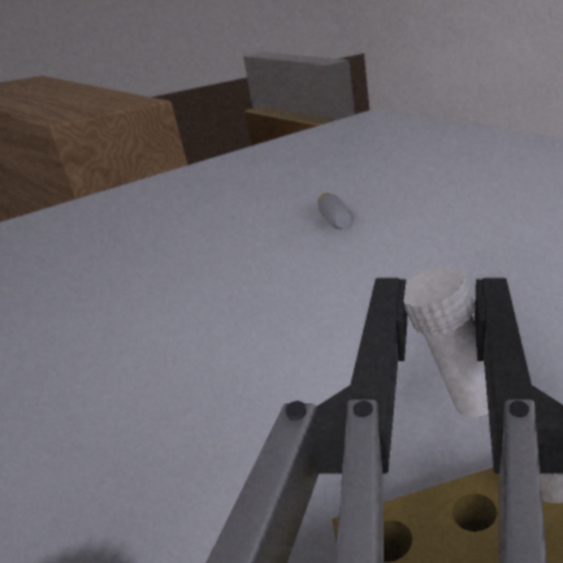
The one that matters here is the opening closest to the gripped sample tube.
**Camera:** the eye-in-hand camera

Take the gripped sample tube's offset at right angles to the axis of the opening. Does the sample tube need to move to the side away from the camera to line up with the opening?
No
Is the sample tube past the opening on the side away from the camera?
Yes
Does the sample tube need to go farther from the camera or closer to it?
Closer to the camera, by 7.3 mm.
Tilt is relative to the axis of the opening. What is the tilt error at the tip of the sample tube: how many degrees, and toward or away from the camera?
3° away from the camera
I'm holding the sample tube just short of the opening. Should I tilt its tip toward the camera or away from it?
Toward the camera.
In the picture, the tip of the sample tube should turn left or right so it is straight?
left
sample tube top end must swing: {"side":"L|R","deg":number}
{"side":"R","deg":16}
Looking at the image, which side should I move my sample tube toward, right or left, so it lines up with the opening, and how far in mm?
Left, 1.9 mm
